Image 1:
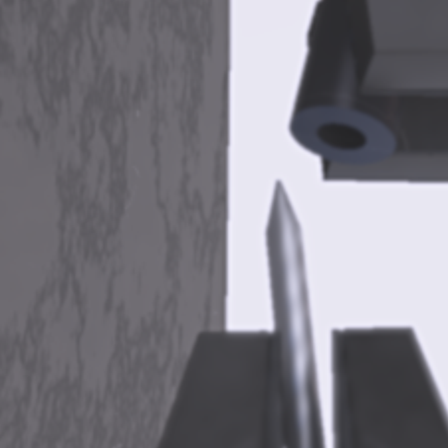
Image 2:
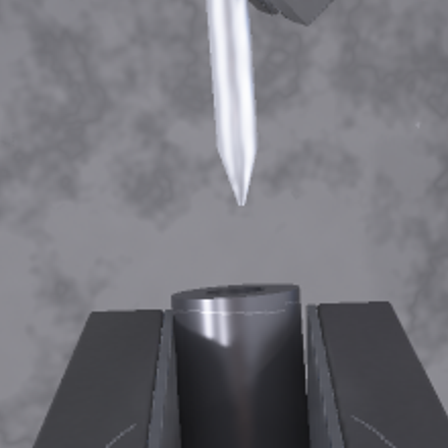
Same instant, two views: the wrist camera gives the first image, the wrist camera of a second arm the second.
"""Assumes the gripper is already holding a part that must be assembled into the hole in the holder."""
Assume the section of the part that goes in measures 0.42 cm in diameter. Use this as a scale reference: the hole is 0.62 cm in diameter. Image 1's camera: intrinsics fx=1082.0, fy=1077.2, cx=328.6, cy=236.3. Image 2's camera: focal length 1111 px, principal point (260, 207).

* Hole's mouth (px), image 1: (341, 136)
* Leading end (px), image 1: (278, 180)
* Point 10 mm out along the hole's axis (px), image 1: (325, 210)
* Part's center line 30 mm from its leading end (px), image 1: (304, 439)
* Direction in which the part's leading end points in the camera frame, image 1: [-0.11, -0.92, 0.37]
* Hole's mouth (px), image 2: (235, 291)
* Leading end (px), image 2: (241, 204)
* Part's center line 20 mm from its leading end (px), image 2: (228, 16)
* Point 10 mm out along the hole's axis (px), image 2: (228, 192)
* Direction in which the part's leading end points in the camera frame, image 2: [0.06, 0.94, 0.33]
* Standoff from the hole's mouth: 9 mm
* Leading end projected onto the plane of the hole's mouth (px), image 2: (247, 284)
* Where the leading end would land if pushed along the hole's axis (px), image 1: (293, 118)

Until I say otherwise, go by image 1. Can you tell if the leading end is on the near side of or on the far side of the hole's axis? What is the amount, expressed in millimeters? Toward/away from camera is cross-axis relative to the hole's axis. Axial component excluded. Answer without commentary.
Near side, 2 mm

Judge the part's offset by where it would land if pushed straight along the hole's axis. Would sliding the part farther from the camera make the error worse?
No

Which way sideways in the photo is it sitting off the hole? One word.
left

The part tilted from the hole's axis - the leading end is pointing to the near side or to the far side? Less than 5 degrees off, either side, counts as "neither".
neither

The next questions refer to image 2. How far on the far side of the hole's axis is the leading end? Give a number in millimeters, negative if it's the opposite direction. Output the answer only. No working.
6

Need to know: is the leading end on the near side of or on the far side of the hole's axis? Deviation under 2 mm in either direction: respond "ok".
Far side
